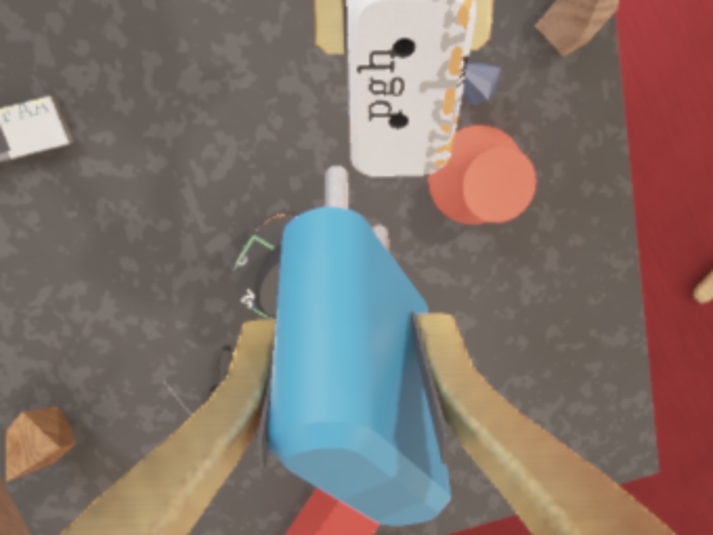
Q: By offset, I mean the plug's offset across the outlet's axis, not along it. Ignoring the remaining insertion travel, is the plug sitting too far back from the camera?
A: Yes.
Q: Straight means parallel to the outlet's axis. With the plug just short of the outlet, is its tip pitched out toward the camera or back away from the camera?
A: Back away from the camera
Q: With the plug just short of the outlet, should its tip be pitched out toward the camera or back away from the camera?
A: Out toward the camera
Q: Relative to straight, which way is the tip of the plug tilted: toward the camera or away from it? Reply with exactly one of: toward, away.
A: away
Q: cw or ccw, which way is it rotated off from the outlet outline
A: ccw
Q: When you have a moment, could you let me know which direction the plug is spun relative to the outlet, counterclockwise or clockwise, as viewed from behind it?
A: Counterclockwise
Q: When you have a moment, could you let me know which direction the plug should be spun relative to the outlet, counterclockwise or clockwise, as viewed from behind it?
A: Clockwise
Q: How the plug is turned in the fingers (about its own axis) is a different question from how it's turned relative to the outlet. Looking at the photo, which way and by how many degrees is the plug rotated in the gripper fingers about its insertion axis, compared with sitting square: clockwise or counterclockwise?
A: counterclockwise, 27°
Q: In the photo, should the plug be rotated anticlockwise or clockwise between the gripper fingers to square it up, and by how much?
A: It should be rotated 27° clockwise between the fingers.
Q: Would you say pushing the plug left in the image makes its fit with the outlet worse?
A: Yes
